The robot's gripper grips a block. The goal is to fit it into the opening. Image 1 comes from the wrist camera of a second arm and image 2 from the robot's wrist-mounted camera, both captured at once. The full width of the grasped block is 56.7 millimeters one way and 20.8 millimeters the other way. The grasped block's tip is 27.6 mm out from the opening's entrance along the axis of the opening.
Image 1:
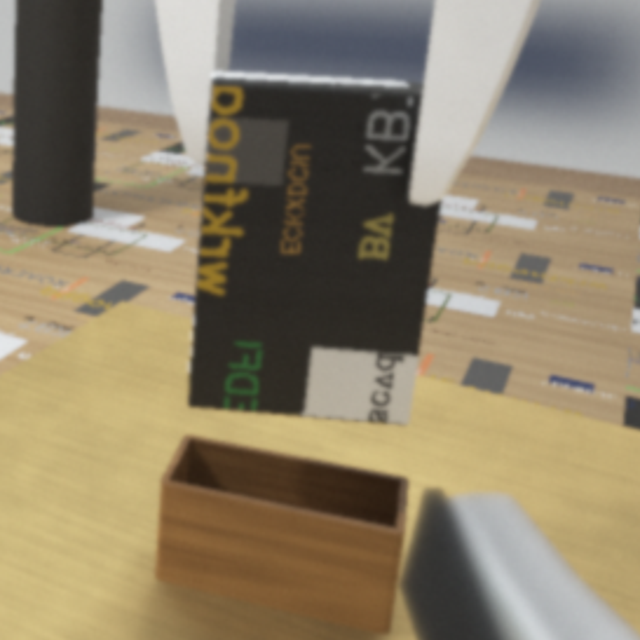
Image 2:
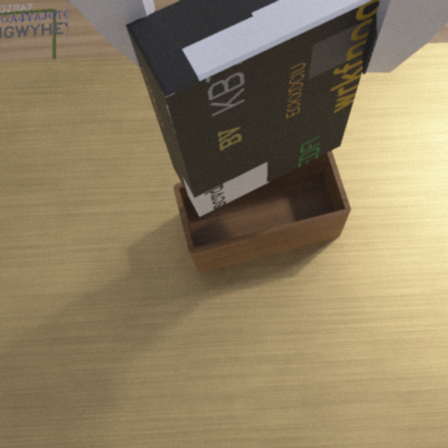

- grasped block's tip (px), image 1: (293, 400)
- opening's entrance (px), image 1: (285, 480)
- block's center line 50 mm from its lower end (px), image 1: (312, 222)
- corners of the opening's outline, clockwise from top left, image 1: (189, 438), (401, 479), (397, 528), (168, 480)
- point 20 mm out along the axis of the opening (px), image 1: (292, 416)
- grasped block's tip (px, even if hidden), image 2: (257, 157)
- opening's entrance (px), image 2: (261, 198)
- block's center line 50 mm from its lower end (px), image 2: (257, 86)
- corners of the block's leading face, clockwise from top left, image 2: (176, 169), (311, 104), (337, 146), (201, 214)
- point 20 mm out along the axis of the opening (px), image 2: (261, 179)
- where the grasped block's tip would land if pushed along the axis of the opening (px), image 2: (257, 186)
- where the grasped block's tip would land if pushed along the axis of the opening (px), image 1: (283, 489)
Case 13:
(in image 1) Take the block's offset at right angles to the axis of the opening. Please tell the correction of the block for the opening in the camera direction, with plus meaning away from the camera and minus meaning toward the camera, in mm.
+5 mm
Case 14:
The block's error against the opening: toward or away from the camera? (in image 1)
Toward
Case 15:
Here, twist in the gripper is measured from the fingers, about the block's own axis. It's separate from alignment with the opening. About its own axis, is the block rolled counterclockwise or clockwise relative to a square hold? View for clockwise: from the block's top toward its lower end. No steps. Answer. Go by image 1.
counterclockwise
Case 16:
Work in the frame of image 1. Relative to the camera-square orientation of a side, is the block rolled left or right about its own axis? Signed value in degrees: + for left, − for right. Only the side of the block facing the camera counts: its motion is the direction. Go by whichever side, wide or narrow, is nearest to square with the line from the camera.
-8
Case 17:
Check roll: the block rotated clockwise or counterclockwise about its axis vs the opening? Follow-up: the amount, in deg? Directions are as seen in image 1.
counterclockwise, 13°
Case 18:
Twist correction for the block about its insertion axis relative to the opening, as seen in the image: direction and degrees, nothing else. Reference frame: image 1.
clockwise 13°
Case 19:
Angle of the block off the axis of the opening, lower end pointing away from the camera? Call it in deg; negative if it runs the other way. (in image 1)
-1
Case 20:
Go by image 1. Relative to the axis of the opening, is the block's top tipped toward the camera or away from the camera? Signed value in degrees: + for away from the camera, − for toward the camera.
+1
